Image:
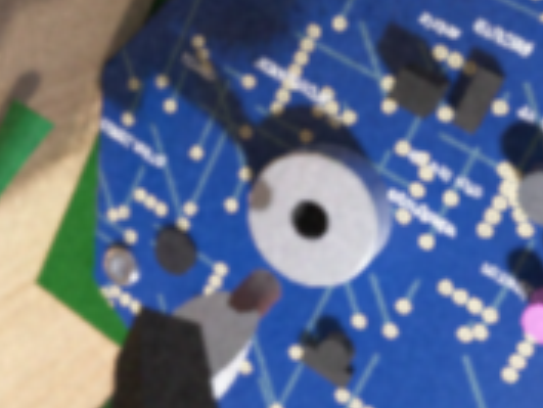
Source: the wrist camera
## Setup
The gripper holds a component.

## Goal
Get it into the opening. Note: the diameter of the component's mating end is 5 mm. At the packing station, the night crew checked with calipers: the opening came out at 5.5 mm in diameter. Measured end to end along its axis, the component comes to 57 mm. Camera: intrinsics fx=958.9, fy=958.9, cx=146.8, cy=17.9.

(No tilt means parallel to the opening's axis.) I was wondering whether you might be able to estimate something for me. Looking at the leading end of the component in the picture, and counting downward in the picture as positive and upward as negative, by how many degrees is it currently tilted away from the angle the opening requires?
-11°
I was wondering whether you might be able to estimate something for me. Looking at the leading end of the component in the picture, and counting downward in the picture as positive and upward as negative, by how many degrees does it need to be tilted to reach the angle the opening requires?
+11°
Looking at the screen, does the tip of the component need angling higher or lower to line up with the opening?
Lower
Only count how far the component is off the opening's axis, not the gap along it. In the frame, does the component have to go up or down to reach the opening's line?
It has to go up in the frame.
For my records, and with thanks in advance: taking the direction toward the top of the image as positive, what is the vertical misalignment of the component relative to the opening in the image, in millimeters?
-6.1 mm
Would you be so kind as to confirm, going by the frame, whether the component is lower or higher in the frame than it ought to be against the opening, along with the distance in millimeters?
Lower, 6.1 mm
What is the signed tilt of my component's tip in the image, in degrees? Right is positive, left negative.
6°
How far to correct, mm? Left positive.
-1.8 mm
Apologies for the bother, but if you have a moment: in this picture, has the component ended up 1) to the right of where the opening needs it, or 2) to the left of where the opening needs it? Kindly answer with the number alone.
2
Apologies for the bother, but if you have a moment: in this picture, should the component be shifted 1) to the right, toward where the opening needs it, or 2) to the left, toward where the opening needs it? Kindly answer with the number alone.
1
